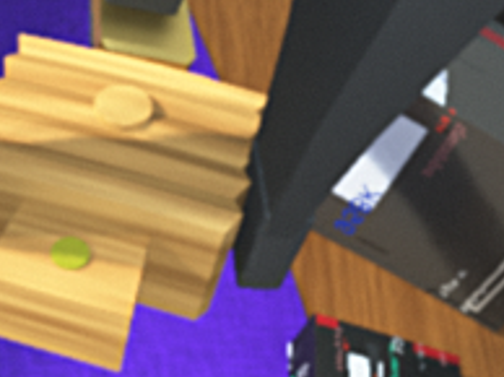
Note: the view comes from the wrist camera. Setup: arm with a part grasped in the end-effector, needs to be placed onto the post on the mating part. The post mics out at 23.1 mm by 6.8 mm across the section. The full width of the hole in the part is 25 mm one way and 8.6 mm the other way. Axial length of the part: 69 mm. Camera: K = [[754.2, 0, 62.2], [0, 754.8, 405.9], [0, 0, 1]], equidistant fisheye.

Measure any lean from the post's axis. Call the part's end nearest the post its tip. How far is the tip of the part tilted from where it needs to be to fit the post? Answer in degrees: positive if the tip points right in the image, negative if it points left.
+17.2°
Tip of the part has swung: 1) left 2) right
2
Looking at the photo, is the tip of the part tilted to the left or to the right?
To the right.
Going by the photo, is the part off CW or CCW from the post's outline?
It's off 10.8° CCW.
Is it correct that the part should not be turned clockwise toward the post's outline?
No
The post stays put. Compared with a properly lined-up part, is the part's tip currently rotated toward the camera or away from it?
The tip is rotated 6.0° away from the camera.
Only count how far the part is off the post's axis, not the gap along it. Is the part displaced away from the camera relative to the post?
No
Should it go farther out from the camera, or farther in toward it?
Farther out from the camera, 2.0 mm.
